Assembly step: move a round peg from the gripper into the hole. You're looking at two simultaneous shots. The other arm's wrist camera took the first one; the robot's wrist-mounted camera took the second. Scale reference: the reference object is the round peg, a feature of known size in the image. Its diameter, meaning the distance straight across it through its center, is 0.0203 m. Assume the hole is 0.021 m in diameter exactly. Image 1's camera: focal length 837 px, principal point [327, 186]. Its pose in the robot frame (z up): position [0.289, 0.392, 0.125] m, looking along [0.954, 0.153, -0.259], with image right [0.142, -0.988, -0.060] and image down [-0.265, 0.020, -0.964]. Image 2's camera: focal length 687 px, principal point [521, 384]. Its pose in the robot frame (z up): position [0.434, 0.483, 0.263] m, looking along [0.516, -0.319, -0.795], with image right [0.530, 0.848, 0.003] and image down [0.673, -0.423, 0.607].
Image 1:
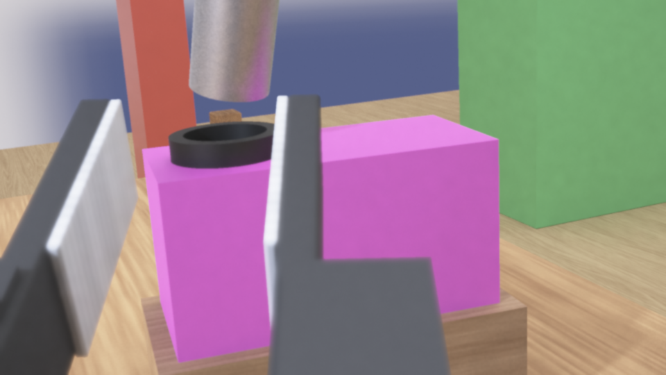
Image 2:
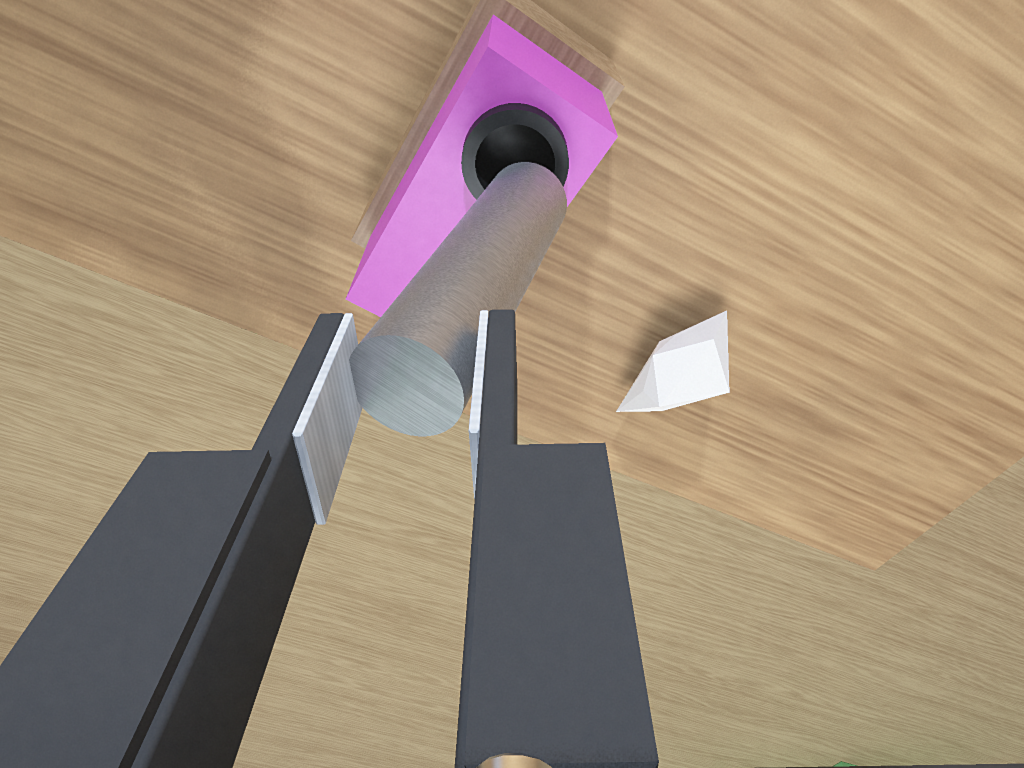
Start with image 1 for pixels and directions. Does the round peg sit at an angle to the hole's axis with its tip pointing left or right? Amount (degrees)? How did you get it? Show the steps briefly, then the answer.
Tip at [229, 87]
20 mm back along its center line: [236, 10]
If it were straight, that would be at [222, 7]
The difference has a component of 13.7 px right
At about 4.09 px/mm, that's 13.7 / 4.09 = 3.3 mm
Its back end leans asin(3.3 / 20) = 9° that way, so its tip points left
So: left, 9°
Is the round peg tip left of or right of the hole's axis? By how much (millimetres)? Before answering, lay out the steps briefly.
Tip at [229, 87], hole at [225, 132]
Gap along the axis ≈ 10.1 mm
Pushed straight in, it lands at [232, 126]
Its miss has a component of 8.2 px right
Scale that way ≈ 3.98 px/mm
Offset = 8.2 / 3.98 = 2.1 mm
So: right, 2.1 mm
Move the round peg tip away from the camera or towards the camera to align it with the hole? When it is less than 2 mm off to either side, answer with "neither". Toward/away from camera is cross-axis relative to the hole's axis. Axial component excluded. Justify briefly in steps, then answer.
Image 1: tip at [229, 87], hole at [225, 132]
Image 2: tip at [527, 201], hole at [515, 165]
Let g be the gap along the axis, d the offset away from image 1's camera, and s the offset to the right in image 1
s ≈ 2.1 mm
In image 1 it looks 11.1 mm out along the axis: 0.98 g + 0.19 d = 11.1
In image 2 it looks 3.4 mm across the axis (right is positive): 0.75 d - 0.66 s = 3.4
Solving: g = 10.1 mm, d = 6.4 mm
So: towards
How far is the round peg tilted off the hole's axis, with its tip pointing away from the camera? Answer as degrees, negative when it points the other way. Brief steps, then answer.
If it were straight, the round peg would be seen about 82° from end-on
It's seen about 71° from end-on
Its back end leans 82 - 71 = 11° towards the camera, so its tip points away from the camera
So: 11
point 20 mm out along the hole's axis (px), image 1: [217, 51]
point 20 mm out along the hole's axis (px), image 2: [514, 195]
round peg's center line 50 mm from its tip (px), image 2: [465, 296]
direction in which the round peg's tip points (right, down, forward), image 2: [0.25, -0.58, 0.77]
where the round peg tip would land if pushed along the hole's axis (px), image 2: [527, 186]
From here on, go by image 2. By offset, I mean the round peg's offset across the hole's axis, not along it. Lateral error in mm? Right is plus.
3.2 mm
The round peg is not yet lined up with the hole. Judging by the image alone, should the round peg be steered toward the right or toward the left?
Toward the left
